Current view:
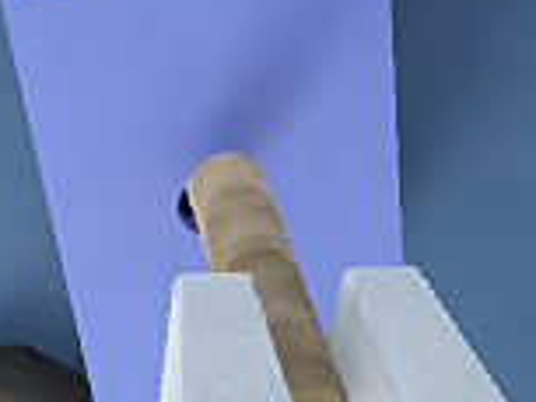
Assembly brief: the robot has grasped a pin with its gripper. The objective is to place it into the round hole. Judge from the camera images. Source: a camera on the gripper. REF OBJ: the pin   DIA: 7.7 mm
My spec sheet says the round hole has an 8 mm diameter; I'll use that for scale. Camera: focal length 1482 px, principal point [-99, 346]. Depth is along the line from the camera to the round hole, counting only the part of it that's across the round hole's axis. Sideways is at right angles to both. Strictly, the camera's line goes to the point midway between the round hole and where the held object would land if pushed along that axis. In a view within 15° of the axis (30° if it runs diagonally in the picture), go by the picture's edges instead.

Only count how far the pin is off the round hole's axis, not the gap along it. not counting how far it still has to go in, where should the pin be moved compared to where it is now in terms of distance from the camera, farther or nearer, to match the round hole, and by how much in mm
farther, 5 mm

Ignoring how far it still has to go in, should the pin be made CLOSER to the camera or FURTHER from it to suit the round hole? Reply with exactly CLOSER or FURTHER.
FURTHER

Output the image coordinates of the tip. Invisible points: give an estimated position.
[223, 177]

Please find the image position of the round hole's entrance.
[215, 204]

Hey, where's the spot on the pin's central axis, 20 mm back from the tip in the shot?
[266, 303]

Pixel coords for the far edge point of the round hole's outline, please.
[225, 232]

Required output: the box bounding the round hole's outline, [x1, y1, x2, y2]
[177, 172, 253, 234]

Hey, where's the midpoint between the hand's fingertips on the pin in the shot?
[282, 353]

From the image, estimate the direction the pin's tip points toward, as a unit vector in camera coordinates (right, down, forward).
[-0.03, -0.67, 0.74]

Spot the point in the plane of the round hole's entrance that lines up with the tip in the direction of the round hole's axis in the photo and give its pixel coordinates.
[219, 163]

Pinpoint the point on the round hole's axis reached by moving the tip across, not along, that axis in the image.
[220, 217]

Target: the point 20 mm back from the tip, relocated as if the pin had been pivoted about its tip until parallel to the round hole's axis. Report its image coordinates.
[265, 298]
